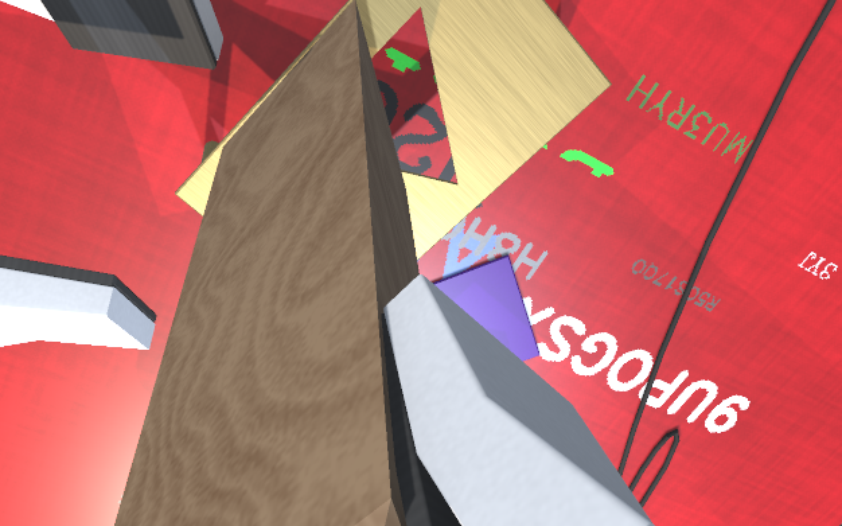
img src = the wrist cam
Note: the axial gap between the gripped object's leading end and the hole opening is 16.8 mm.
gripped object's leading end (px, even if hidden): x=328, y=114
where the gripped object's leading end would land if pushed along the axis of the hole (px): x=325, y=91
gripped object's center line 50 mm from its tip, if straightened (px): x=340, y=205
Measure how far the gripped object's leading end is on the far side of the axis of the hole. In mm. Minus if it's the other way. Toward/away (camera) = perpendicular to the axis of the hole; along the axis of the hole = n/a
-10
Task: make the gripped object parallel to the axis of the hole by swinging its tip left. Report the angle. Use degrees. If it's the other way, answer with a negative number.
3
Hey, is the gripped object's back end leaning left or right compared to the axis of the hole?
left
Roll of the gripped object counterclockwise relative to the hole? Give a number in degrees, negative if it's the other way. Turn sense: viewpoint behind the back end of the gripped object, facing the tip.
1
